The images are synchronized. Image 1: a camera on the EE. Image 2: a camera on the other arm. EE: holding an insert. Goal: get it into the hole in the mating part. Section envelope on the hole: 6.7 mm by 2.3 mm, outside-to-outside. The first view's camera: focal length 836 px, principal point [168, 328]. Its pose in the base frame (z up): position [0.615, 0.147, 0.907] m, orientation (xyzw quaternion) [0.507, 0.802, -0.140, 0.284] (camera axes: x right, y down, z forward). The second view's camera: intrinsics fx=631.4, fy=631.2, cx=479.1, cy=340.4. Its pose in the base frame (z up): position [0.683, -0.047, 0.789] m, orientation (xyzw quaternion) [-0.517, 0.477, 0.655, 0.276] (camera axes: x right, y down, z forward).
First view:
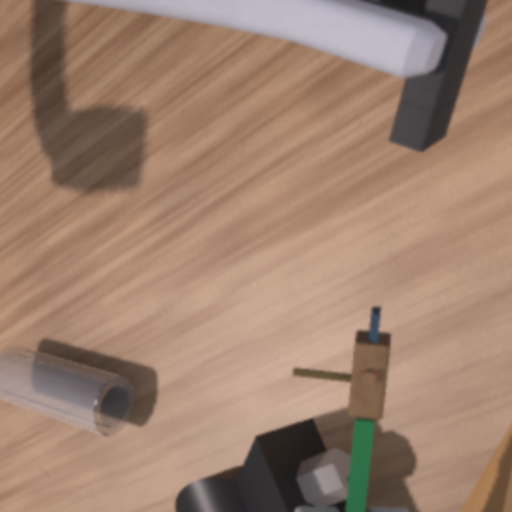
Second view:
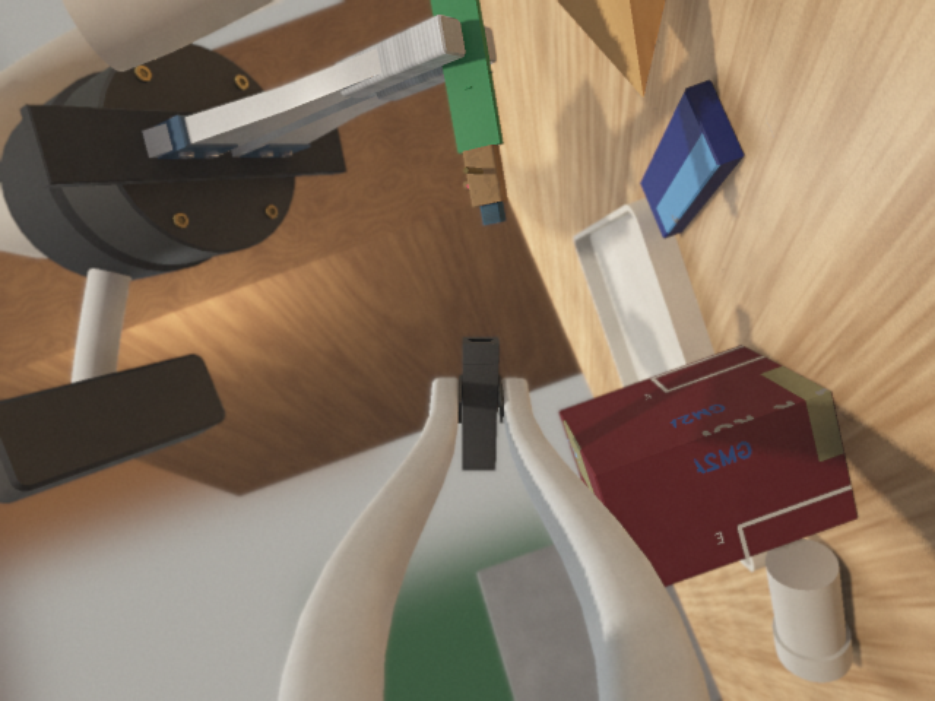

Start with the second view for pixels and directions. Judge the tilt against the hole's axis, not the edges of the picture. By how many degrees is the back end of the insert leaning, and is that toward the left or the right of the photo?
11.3°, toward the left.

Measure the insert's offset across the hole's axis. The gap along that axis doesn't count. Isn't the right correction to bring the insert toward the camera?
Yes

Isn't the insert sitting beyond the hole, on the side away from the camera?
Yes

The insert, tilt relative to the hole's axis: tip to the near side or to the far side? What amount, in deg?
Near side, 13.4 deg

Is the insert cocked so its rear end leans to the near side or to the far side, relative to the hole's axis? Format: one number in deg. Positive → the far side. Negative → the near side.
13.4

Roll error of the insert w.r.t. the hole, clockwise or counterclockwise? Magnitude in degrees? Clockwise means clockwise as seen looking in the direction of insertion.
Clockwise, 20.0 deg

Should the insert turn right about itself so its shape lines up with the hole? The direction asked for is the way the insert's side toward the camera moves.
Yes

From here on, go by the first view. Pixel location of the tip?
[376, 310]

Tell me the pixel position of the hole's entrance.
[417, 138]

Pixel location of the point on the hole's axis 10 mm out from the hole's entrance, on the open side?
[398, 202]

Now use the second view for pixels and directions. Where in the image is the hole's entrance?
[480, 340]

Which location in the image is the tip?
[494, 223]

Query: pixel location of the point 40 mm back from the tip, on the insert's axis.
[463, 47]

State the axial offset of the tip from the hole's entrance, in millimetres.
30 mm

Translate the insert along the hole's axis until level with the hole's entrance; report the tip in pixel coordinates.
[491, 339]

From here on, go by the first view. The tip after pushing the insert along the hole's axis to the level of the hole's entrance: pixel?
[428, 135]

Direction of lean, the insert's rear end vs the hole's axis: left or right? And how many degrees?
Right, 10.0 deg

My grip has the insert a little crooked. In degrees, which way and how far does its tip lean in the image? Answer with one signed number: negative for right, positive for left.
10.0°
